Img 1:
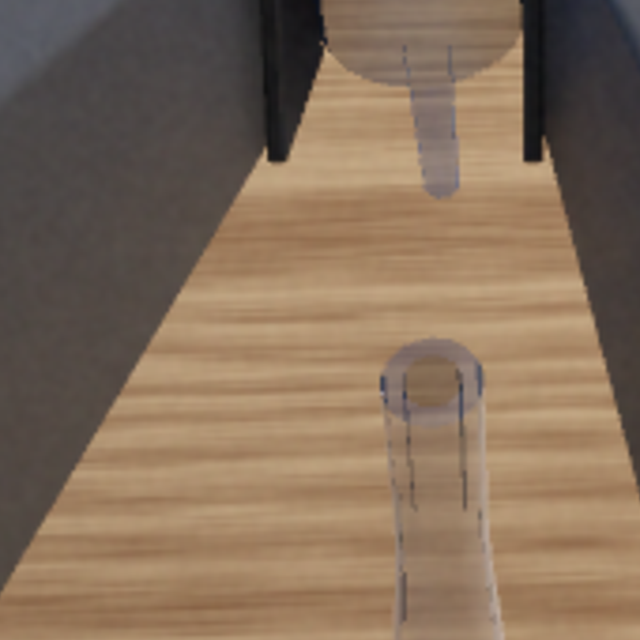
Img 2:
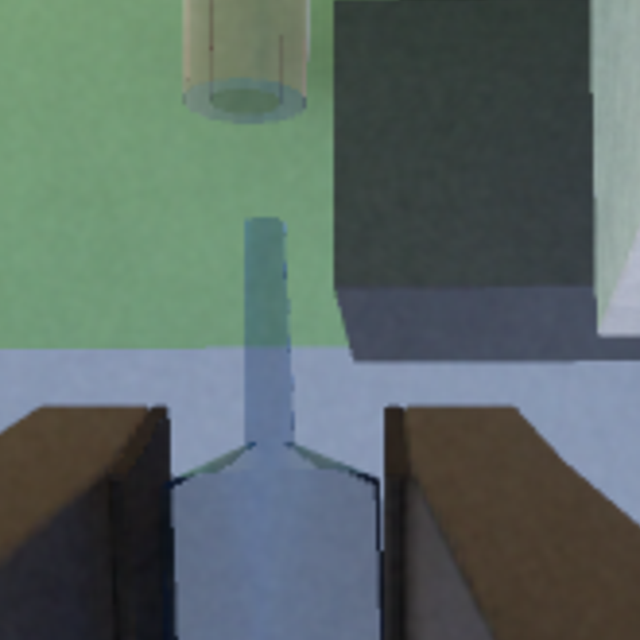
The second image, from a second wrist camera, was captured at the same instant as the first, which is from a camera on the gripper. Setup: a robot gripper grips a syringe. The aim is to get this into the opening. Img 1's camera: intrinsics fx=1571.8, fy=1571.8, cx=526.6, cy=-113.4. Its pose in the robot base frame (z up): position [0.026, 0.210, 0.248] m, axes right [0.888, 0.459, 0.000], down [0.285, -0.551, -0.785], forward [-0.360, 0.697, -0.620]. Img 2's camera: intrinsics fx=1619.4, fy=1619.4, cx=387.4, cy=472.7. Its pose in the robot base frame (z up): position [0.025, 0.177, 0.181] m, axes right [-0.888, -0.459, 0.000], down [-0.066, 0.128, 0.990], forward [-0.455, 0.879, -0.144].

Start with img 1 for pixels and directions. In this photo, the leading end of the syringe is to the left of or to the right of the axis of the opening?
right
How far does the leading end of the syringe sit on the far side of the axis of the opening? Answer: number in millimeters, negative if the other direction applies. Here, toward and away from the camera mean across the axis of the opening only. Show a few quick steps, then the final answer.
Img 1: tip at (441, 184), opening at (432, 381)
Img 2: tip at (263, 223), opening at (245, 101)
Let g be the gap along the axis, d the offset away from img 1's camera, and s the offset to the right in img 1
s ≈ 1.7 mm
In img 1 it looks 16.0 mm out along the axis: 0.56 g + 0.83 d - 0.01 s = 16.0
In img 2 it looks 8.9 mm out along the axis: 0.93 g + 0.35 d + 0.07 s = 8.9
Solving: g = 2.9 mm, d = 17.3 mm
So: 17.3
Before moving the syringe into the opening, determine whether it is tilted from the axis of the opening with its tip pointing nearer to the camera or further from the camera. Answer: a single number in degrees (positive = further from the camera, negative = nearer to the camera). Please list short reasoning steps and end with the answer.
If it were straight, the syringe would be seen about 41° from end-on
It's seen about 41° from end-on
Its rear end leans 41 - 41 = 0°
So: 0
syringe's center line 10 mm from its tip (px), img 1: (433, 103)
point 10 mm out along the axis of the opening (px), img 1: (427, 301)
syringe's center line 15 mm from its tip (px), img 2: (269, 417)
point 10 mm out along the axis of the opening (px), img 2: (243, 250)
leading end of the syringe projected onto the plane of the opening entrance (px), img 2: (264, 187)
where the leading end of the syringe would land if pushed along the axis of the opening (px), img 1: (442, 206)
